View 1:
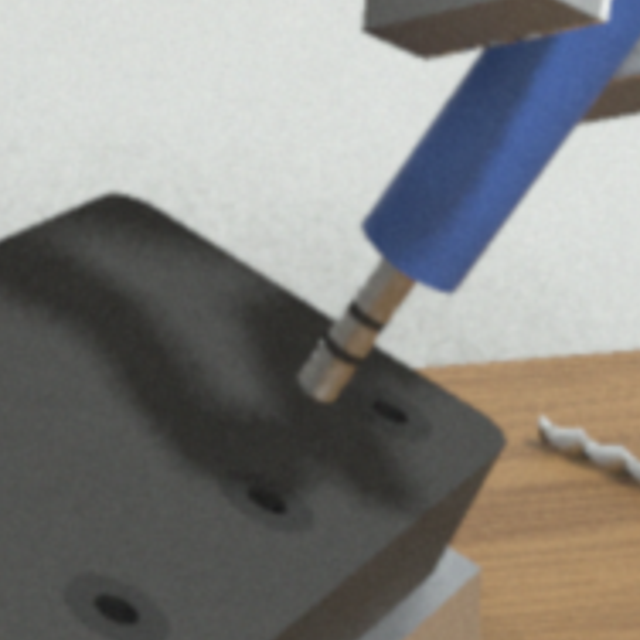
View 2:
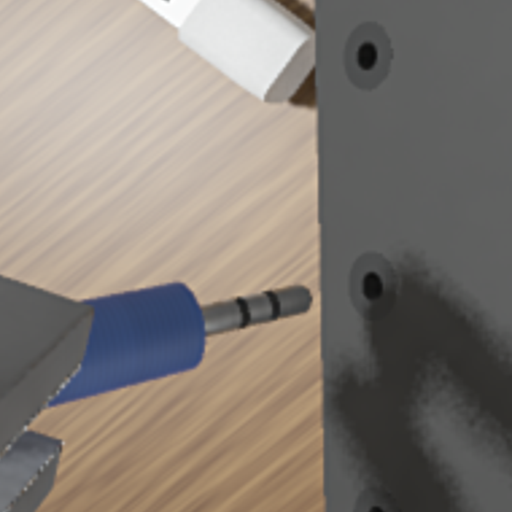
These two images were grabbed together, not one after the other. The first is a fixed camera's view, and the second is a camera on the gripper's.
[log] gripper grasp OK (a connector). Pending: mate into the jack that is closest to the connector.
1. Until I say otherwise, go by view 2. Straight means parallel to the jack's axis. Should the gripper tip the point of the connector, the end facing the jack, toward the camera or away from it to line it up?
Away from it
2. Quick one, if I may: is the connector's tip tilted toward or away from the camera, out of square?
Toward
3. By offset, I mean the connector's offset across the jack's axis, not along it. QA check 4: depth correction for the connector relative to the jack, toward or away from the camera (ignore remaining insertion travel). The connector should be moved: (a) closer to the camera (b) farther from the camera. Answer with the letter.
b
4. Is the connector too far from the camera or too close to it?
Too close to the camera, by 0.8 mm.
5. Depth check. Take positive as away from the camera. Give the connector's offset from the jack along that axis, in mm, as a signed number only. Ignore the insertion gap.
-0.8
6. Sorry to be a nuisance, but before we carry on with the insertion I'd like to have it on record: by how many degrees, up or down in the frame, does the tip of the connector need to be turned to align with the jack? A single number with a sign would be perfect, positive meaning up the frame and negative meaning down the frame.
-5°
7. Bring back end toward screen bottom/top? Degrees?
Toward screen top, 5°
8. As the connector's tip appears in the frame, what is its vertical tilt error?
Tip tilted up
